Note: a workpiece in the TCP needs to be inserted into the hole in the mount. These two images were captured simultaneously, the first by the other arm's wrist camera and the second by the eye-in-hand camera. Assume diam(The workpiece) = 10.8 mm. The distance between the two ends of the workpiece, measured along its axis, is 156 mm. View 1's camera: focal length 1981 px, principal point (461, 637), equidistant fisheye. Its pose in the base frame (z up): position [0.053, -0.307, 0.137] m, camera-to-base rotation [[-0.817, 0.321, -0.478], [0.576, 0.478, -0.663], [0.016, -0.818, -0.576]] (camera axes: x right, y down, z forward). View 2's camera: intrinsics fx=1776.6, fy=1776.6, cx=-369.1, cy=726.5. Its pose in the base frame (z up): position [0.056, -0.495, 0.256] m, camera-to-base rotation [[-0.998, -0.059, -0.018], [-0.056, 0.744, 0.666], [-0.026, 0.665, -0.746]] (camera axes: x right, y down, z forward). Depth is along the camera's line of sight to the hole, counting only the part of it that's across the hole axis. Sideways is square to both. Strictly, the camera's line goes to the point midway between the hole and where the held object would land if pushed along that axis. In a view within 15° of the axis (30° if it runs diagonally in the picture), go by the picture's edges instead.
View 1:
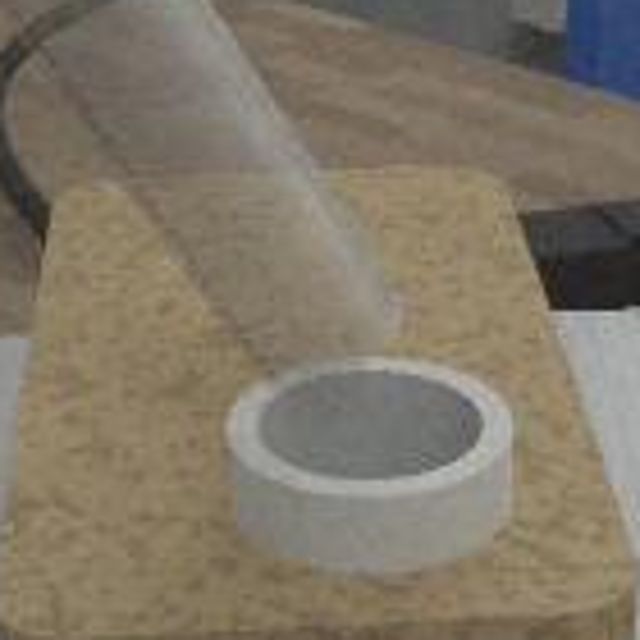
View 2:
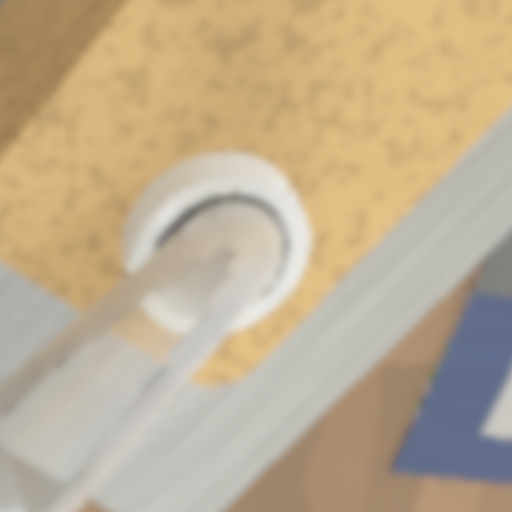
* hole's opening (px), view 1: (370, 422)
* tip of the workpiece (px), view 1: (334, 342)
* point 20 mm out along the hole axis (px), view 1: (368, 144)
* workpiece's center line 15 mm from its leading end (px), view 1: (216, 169)
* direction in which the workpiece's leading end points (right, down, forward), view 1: [0.47, 0.66, 0.58]
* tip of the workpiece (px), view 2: (230, 253)
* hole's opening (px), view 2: (219, 258)
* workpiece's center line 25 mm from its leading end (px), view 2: (180, 303)
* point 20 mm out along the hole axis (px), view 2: (262, 348)
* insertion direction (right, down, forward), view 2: [0.03, -0.67, 0.75]
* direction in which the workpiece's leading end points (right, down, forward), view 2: [0.46, -0.40, 0.79]
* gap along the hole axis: 5 mm
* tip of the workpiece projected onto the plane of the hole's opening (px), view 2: (220, 231)
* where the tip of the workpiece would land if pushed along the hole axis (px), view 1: (335, 408)

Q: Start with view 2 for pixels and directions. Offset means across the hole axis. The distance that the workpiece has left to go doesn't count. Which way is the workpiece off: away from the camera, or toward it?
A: toward

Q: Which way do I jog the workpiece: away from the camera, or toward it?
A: away

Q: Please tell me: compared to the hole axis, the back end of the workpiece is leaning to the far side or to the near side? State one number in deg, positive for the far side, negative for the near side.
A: -26

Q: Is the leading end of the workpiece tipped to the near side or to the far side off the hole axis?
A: far side

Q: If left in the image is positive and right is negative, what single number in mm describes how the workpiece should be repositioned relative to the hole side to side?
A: +1 mm

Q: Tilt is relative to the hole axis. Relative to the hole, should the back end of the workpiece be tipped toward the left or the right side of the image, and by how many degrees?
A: Toward the right side, 14 degrees

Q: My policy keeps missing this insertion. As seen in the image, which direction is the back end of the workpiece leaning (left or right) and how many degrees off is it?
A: Left, 14 degrees
